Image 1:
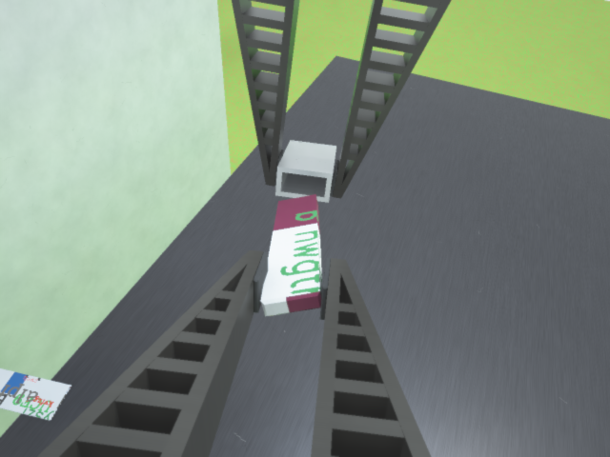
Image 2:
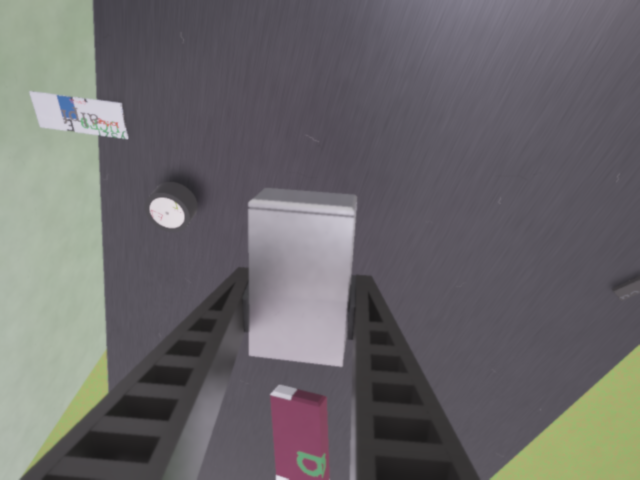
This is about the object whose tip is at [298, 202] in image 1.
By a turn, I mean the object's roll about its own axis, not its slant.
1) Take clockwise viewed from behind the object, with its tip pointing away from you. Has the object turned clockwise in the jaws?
no
